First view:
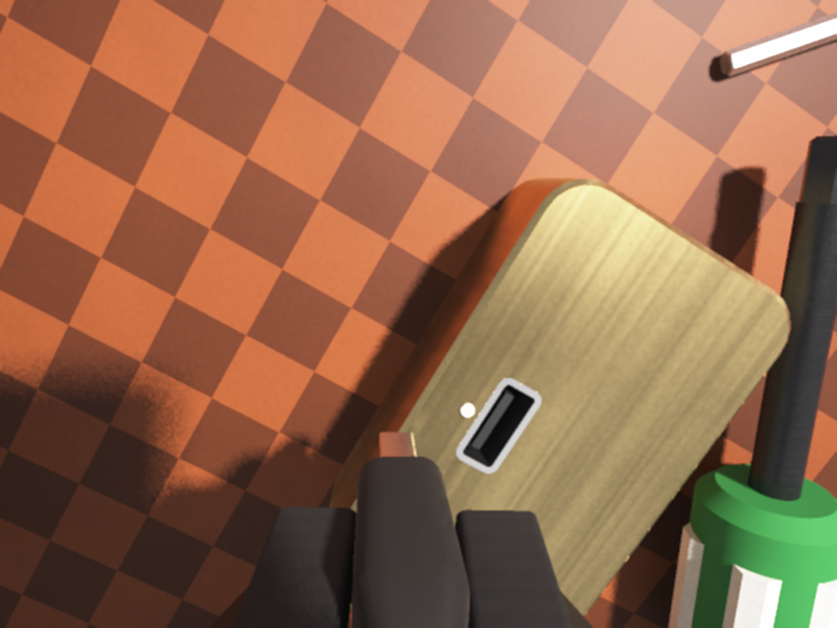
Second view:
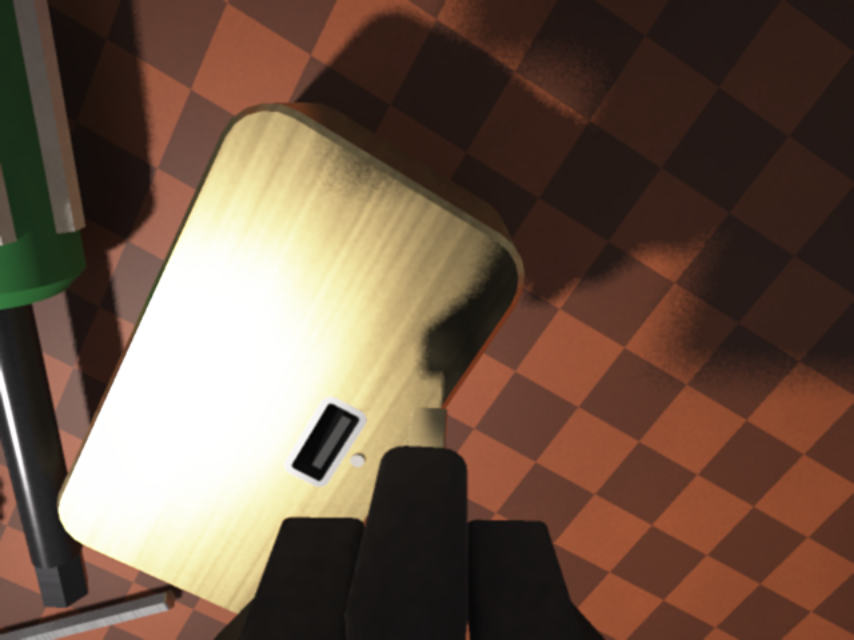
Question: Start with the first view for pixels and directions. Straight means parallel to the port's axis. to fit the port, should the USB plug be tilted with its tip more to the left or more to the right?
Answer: right

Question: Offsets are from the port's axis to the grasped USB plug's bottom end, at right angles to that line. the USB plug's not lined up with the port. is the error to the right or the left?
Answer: to the left

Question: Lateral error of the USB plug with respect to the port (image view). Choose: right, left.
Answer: Left

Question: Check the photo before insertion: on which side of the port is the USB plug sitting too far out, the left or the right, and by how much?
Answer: The left, 15.6 mm

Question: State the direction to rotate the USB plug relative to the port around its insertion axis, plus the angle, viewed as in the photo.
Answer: clockwise, 29°

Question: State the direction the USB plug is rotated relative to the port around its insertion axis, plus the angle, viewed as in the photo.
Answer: counterclockwise, 29°

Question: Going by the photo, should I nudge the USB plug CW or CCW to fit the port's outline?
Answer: Nudge it 29° CW.
